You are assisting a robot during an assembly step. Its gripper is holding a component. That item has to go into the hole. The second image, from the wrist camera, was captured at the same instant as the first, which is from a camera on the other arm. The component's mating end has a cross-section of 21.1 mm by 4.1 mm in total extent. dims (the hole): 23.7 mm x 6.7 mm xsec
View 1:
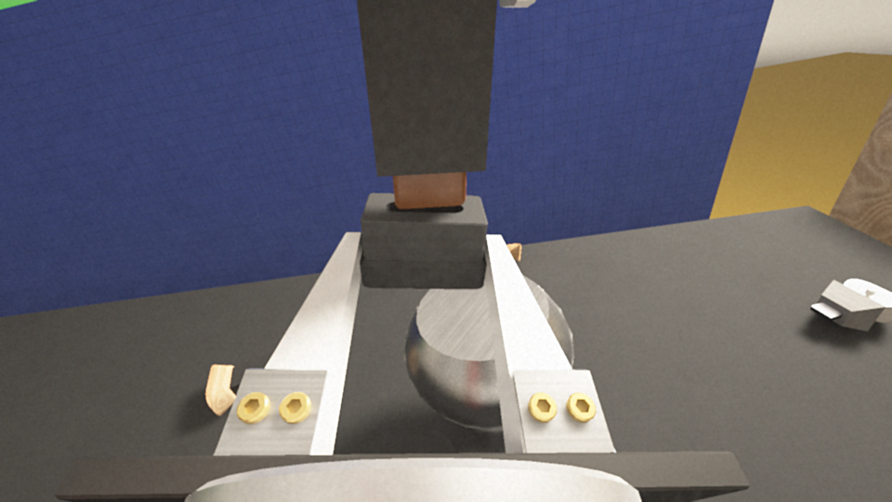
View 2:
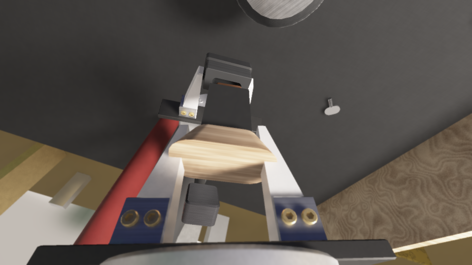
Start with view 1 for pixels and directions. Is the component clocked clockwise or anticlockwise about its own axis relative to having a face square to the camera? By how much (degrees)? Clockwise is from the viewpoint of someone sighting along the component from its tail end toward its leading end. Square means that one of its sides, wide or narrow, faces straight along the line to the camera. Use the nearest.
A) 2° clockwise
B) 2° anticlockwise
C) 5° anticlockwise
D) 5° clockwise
C

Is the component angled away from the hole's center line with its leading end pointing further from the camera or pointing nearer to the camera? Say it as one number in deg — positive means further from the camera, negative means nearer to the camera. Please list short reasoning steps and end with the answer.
Leading end at [430, 204]
30 mm back along its center line: [427, 94]
If it were straight, that would be at [433, 94]
The difference has a component of 0.3 px further from the camera
At about 0.73 px/mm, that's 0.3 / 0.73 = 0.4 mm
Its tail end leans asin(0.4 / 30) = 1° that way, so its leading end points nearer to the camera
So: -1

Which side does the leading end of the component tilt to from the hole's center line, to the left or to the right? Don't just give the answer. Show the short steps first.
Leading end at [430, 204]
30 mm back along its center line: [427, 94]
If it were straight, that would be at [433, 94]
The difference has a component of 6.4 px to the left
At about 4.02 px/mm, that's 6.4 / 4.02 = 1.6 mm
Its tail end leans asin(1.6 / 30) = 3° that way, so its leading end points to the right
So: Right

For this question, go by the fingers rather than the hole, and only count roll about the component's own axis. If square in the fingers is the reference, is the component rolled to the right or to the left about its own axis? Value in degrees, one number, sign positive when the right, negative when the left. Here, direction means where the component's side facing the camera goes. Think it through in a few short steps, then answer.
Across its leading end, its midline runs from [397, 206] to [463, 202]
Square in the fingers, that would run from [398, 208] to [462, 200]
So it's rolled about 7° to the left
So: -7

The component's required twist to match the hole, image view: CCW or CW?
CW

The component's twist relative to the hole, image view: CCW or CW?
CCW
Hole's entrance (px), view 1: [424, 207]
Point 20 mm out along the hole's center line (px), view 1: [426, 140]
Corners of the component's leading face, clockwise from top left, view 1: [397, 203], [461, 199], [464, 205], [397, 209]
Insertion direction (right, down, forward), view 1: [-0.04, 0.82, 0.57]
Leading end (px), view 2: [228, 86]
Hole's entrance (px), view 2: [226, 84]
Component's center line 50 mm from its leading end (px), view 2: [225, 130]
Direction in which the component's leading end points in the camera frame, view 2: [0.02, -0.73, 0.69]
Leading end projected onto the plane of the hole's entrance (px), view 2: [228, 85]
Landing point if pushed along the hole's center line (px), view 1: [430, 208]

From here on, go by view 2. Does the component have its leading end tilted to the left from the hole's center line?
No
